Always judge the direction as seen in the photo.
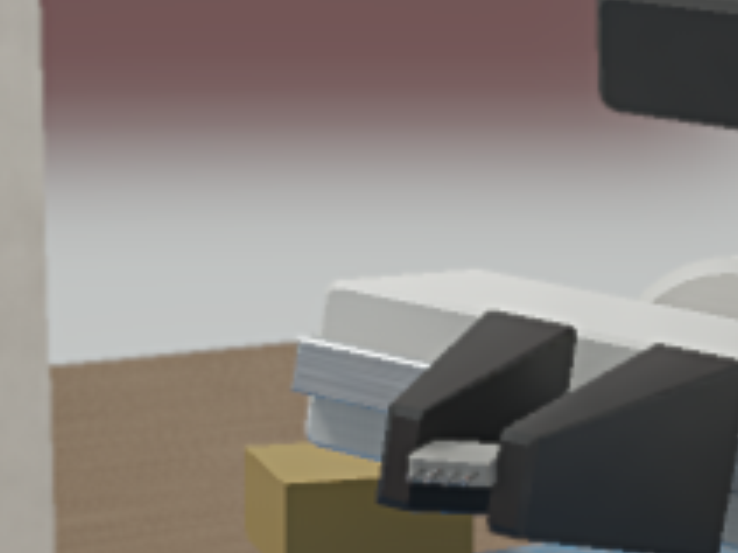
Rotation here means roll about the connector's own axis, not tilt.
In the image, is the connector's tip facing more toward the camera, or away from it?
toward

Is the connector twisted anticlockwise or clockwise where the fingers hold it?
anticlockwise
